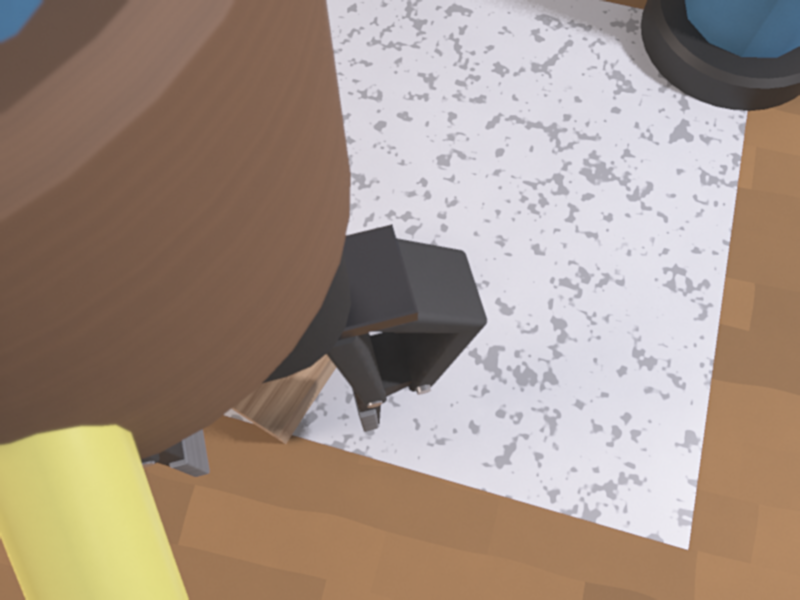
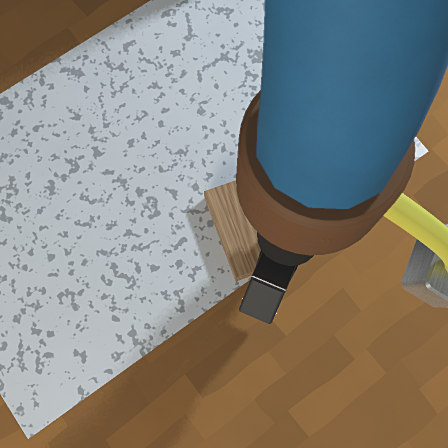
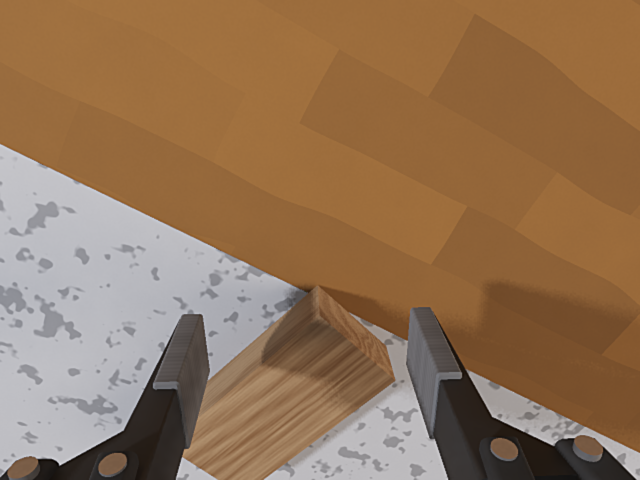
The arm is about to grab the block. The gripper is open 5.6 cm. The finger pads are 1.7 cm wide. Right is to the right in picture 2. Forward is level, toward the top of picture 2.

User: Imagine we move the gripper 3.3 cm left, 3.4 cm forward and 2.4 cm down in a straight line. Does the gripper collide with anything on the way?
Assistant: Yes
